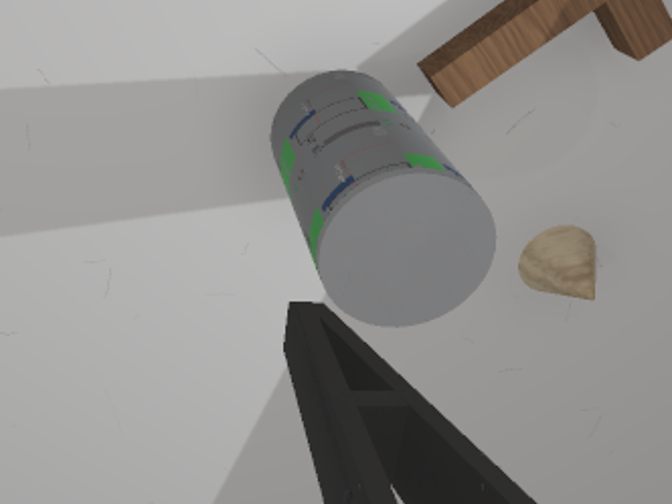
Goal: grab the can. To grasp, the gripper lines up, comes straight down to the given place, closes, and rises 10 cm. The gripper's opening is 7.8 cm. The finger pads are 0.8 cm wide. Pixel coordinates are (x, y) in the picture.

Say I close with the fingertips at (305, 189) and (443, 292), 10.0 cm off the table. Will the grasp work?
Yes.
